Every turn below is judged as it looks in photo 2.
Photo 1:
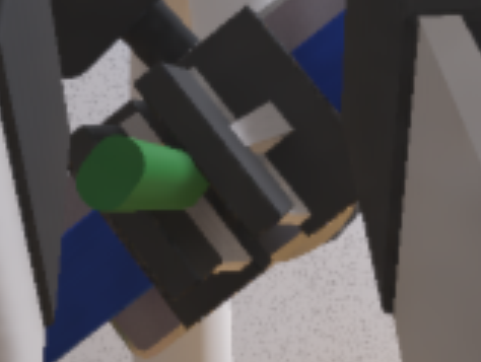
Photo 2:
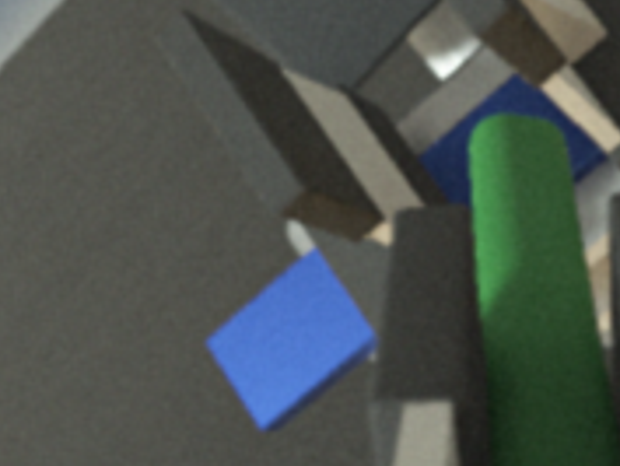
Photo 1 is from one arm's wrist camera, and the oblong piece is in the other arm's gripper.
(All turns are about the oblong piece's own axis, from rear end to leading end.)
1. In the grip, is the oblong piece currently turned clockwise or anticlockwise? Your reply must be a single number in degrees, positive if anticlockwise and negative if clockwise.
-15
